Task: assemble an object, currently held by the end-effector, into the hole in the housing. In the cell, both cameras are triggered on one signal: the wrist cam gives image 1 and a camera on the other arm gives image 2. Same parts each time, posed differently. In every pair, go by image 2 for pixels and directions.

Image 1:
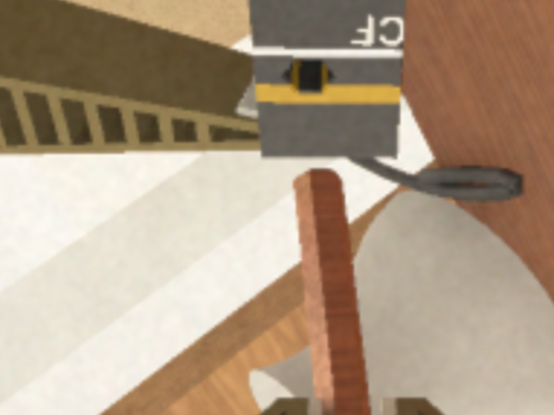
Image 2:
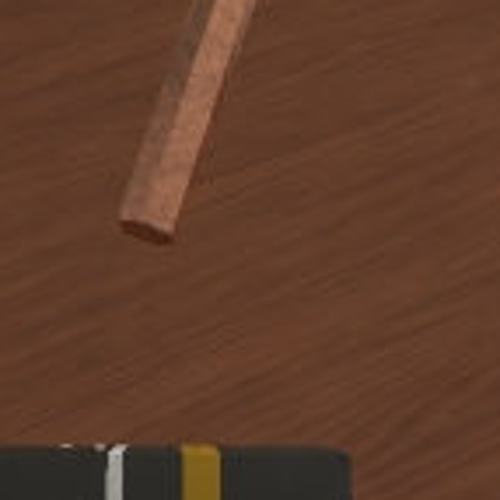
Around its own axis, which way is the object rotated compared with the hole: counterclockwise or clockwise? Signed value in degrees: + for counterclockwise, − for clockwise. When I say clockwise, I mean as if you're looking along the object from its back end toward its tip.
-10
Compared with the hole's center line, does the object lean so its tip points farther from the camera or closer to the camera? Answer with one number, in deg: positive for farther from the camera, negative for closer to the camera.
-7
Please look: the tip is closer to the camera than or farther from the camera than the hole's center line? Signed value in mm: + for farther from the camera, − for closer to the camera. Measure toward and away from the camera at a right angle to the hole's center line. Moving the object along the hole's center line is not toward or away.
+2.2
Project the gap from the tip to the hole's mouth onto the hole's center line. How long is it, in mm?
25.7 mm

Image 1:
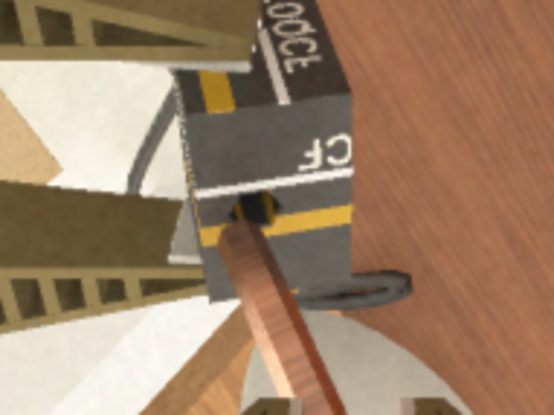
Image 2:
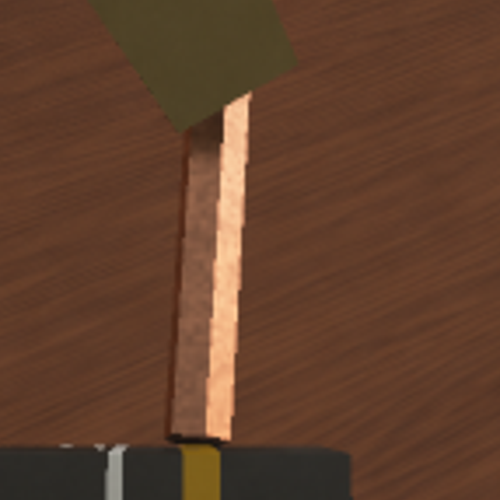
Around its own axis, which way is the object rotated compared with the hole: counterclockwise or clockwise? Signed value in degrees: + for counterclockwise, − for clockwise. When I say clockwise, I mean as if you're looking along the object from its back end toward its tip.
+12
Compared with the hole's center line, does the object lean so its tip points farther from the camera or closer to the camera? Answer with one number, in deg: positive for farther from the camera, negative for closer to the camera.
-9
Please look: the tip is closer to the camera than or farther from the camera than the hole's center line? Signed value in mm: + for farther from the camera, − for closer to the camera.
-3.5
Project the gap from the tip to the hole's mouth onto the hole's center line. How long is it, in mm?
1.0 mm

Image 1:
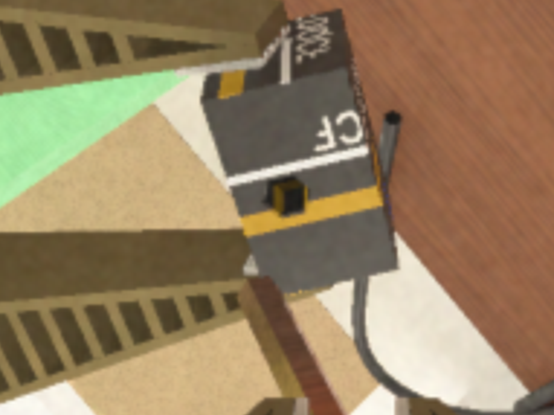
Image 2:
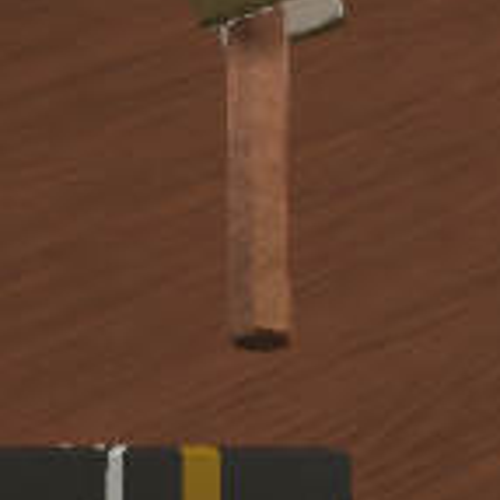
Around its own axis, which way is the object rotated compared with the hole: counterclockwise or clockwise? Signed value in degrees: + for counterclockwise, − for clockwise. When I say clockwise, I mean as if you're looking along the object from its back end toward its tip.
-14
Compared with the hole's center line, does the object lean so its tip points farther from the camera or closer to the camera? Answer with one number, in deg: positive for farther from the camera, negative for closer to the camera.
-17
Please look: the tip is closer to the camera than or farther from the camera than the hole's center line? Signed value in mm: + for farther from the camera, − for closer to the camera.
-7.5
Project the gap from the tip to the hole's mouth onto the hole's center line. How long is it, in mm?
12.2 mm
